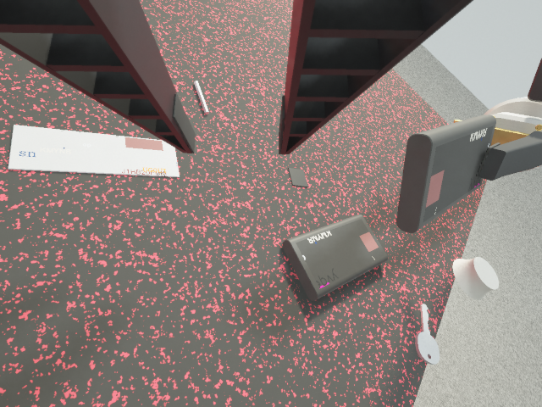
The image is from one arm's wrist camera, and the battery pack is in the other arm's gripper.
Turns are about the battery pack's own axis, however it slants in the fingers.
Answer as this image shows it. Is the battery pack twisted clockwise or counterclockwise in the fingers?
counterclockwise
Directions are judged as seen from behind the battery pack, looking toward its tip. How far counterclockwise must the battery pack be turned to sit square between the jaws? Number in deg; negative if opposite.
8.3
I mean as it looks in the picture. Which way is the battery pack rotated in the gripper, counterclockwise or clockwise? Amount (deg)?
counterclockwise, 8.3 degrees
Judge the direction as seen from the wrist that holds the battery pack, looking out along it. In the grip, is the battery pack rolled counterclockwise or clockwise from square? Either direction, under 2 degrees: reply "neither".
clockwise
